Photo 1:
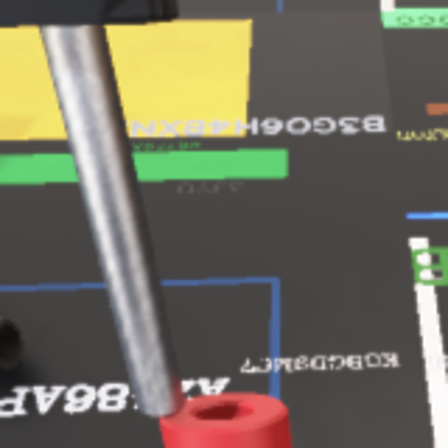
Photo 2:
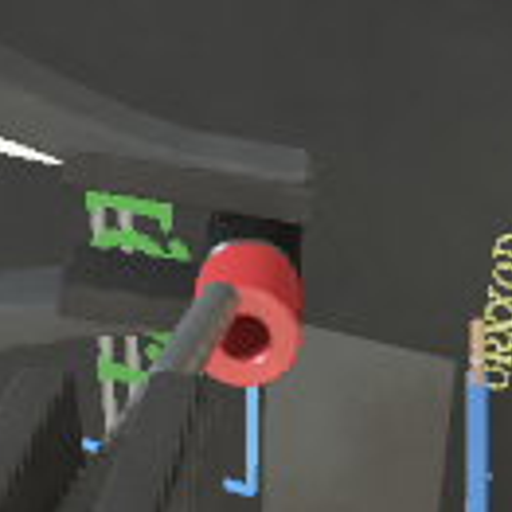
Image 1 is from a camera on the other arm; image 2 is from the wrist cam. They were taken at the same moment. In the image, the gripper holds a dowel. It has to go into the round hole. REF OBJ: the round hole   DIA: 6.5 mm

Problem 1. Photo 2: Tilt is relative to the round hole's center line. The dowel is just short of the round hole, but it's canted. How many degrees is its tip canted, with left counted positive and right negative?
-11°

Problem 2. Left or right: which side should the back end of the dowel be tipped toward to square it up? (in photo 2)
Right

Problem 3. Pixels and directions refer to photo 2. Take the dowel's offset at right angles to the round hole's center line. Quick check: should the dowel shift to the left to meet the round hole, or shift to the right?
It should shift to the right.

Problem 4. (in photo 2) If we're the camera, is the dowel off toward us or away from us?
toward us

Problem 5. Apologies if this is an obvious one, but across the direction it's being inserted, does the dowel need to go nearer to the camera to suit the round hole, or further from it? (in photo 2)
further
